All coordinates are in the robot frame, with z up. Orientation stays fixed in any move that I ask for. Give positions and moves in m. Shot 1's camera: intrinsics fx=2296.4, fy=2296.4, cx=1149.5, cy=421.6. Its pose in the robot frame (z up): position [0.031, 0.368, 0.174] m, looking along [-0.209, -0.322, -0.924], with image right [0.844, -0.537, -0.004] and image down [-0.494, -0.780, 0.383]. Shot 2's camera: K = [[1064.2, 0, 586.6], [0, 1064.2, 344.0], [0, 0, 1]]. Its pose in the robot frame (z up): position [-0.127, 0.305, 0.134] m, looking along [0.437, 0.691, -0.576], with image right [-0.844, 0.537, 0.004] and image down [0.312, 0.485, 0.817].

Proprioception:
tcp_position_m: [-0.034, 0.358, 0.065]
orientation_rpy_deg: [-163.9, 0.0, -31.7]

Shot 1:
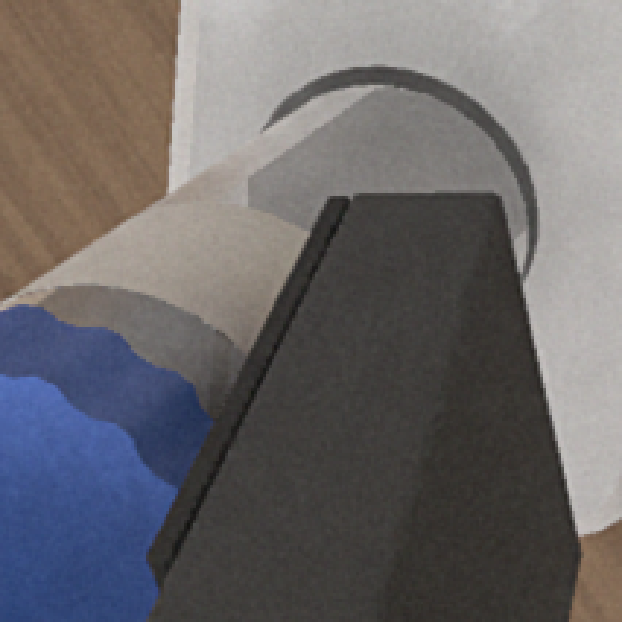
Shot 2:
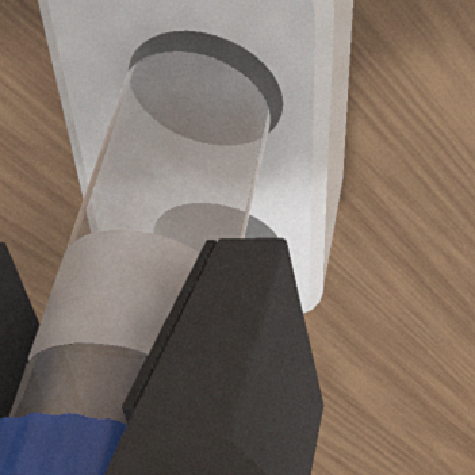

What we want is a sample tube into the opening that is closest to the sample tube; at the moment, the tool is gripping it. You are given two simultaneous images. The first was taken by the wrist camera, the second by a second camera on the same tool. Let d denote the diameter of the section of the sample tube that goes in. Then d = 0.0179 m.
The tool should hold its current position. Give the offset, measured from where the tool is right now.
[0.000, 0.000, 0.000]
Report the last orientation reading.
[-163.9, 0.0, -31.7]
